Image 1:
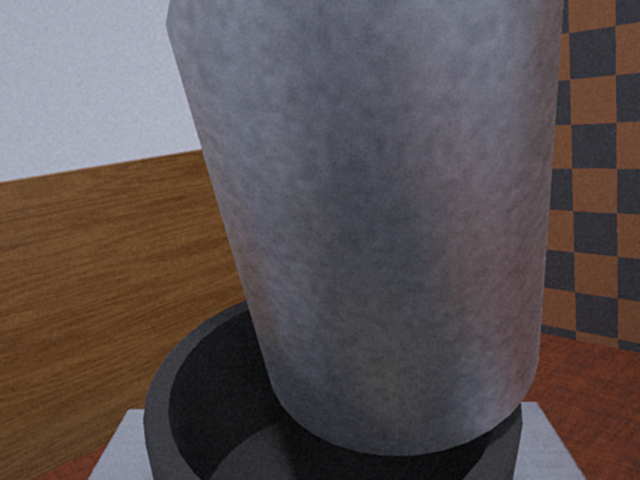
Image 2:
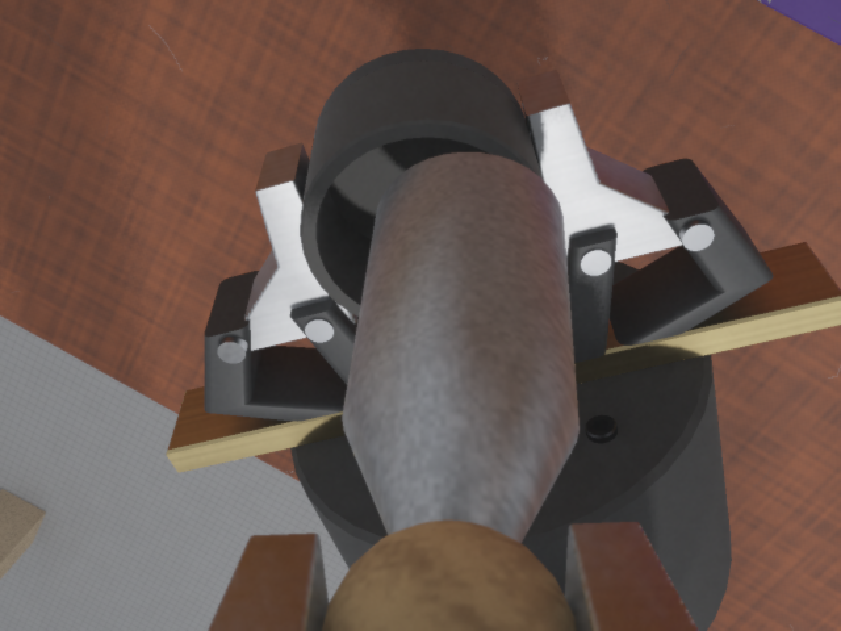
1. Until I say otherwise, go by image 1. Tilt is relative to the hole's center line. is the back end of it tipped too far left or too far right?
left

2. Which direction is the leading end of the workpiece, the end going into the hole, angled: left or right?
right

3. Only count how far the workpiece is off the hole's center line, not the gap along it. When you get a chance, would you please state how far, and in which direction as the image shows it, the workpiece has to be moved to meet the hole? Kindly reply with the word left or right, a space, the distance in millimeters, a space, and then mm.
left 6 mm

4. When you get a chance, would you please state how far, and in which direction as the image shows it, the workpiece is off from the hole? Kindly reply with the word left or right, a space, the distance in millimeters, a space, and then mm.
right 6 mm

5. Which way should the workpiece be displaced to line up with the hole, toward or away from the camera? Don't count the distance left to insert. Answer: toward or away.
toward

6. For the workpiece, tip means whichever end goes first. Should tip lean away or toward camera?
toward

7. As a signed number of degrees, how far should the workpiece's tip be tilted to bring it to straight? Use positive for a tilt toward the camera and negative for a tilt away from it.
+7°

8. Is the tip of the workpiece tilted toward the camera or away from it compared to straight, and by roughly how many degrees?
Away from the camera, 7°
